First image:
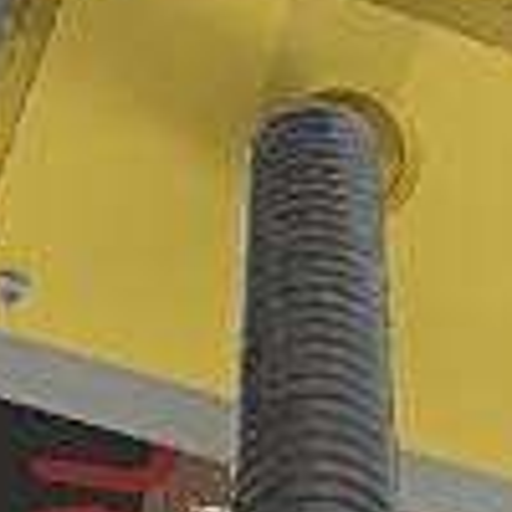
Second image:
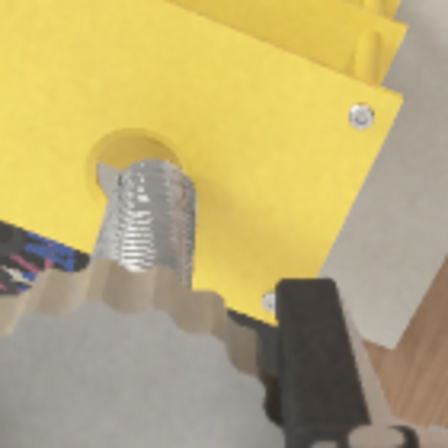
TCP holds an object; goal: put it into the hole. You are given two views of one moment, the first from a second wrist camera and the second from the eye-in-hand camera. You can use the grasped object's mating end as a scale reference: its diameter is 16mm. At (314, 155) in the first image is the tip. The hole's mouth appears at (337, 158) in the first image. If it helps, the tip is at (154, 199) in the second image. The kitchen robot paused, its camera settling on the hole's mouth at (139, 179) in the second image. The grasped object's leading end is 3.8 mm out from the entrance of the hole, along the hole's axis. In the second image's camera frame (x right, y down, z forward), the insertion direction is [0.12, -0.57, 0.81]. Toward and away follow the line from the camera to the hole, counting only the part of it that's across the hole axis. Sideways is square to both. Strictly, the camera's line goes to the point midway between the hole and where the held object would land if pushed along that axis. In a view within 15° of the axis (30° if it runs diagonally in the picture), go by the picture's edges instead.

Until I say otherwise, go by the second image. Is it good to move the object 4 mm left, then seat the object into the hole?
No. Swing the object's rear end 3 degrees left and 14 degrees to the far side, pivoting on its tip. Then make that move, and push it straight in.
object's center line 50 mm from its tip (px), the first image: (314, 412)
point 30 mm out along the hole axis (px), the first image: (382, 246)
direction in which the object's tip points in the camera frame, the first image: [0.00, -0.52, 0.85]
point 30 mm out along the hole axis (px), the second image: (103, 263)
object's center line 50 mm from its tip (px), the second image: (137, 295)
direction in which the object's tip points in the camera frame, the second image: [-0.03, -0.39, 0.92]
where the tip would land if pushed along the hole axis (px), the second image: (157, 189)
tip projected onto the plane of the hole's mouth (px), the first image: (309, 145)
